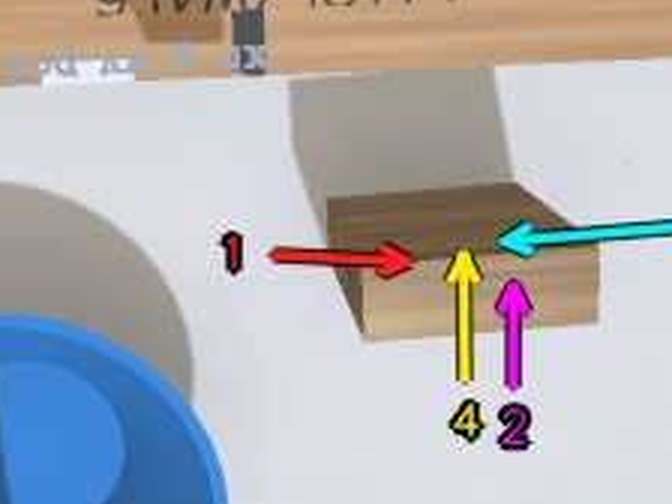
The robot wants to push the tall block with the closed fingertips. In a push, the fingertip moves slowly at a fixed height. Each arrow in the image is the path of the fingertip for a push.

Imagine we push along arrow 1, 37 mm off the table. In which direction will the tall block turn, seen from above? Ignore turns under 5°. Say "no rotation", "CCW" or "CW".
no rotation
